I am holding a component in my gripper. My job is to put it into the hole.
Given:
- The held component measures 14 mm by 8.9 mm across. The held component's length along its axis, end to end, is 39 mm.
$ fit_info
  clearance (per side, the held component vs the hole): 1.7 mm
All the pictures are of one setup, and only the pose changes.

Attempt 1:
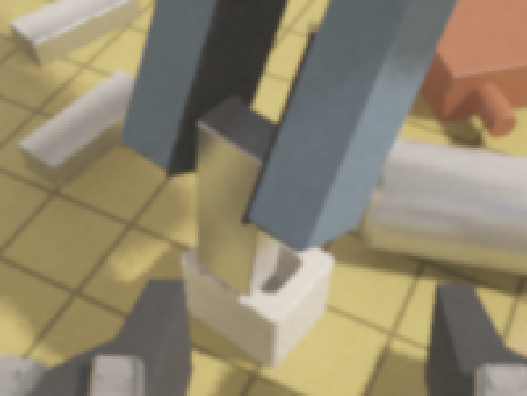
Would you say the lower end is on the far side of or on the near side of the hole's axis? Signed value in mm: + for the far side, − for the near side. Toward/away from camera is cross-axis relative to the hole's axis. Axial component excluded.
-5.3

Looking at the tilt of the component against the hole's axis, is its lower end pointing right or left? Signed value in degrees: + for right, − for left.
-3.2

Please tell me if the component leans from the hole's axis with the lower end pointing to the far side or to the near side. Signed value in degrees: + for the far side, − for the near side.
+2.5

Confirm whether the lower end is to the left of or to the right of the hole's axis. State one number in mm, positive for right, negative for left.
-4.6

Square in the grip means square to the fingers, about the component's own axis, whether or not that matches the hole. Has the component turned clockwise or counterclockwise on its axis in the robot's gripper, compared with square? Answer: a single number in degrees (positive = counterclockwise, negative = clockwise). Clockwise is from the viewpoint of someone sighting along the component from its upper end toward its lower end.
0.0

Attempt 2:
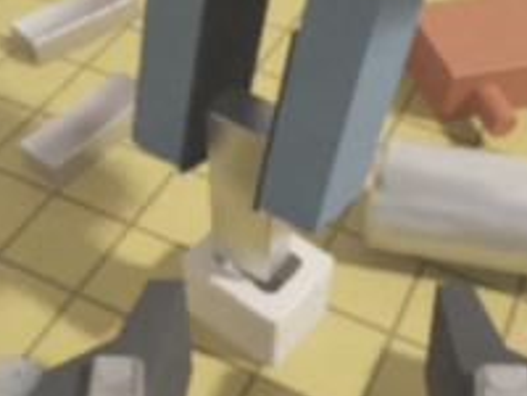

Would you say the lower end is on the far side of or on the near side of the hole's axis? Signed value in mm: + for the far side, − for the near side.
0.0

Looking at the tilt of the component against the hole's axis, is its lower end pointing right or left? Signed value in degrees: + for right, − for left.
0.0

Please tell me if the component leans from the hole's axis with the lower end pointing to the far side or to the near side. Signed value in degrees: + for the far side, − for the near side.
0.0

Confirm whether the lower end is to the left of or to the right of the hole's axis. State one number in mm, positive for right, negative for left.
-1.5

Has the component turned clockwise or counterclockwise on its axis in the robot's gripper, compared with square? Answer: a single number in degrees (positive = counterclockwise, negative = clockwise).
+0.1

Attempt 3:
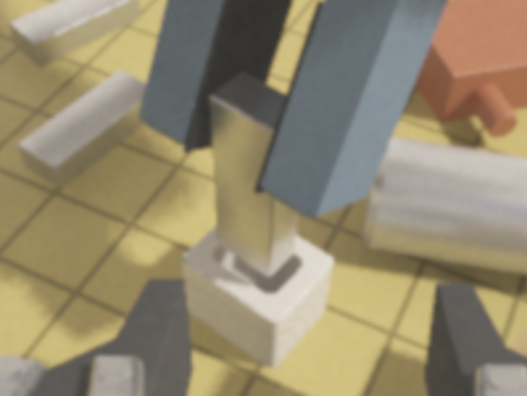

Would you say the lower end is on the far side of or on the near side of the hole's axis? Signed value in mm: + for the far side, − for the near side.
-0.6

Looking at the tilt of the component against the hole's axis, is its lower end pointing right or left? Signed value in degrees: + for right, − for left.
+0.3

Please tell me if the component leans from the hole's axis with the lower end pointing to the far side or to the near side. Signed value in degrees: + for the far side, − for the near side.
-0.2

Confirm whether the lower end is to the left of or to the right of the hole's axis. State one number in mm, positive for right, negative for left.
-0.5

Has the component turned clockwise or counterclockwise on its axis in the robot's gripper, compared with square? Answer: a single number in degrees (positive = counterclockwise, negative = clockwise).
0.0

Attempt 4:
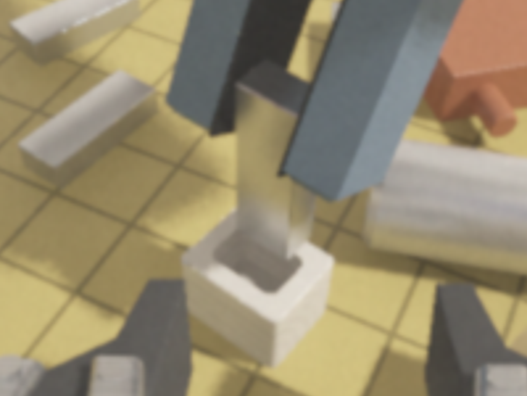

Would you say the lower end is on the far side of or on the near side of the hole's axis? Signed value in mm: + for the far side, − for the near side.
+5.0

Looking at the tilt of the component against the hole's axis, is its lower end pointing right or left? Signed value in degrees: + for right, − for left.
-0.1

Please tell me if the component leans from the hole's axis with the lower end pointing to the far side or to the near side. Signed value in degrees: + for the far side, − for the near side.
0.0

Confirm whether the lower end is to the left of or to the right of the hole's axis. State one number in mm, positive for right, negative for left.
+3.1

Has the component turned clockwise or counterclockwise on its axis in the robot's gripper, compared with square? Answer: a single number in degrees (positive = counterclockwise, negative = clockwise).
0.0

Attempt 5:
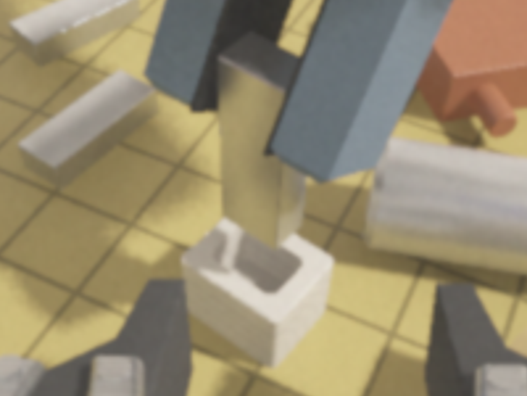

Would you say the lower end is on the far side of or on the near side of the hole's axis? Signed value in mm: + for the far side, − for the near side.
+0.9

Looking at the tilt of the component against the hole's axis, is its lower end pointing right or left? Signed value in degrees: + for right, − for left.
0.0

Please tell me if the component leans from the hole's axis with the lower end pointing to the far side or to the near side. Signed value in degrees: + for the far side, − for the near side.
-0.1

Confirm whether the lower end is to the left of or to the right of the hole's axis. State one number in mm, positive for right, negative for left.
+0.6

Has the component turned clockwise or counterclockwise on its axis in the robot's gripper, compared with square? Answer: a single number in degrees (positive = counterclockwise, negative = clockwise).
0.0

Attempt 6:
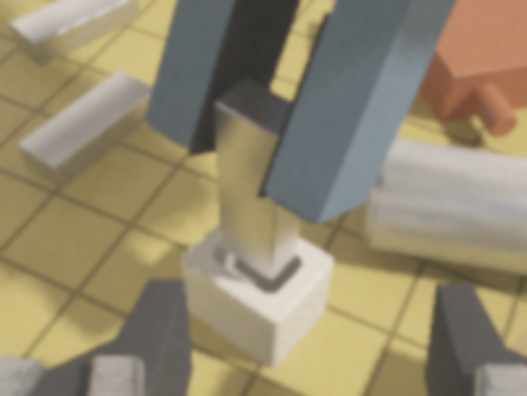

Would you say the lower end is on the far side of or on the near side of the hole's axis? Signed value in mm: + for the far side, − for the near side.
0.0

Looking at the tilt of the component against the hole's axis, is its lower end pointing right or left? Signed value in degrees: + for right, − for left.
0.0

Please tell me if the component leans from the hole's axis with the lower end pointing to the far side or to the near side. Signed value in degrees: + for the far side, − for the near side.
0.0

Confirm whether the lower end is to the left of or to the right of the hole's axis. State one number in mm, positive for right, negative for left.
0.0

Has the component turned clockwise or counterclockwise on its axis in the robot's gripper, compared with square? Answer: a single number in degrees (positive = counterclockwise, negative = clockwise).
0.0

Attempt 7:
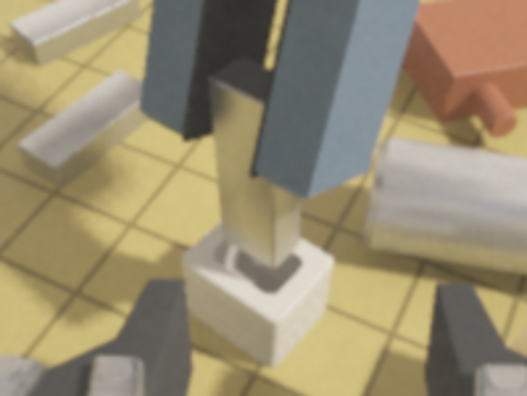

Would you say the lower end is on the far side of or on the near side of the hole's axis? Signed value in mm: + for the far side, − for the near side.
+0.4

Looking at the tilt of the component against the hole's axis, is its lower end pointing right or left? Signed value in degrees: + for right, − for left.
+2.6

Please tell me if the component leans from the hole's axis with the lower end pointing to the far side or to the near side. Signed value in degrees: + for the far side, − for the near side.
-5.1

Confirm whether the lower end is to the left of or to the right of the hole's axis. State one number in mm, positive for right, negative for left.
+0.5

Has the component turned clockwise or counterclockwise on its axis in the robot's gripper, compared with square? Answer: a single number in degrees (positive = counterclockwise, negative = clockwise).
+0.4
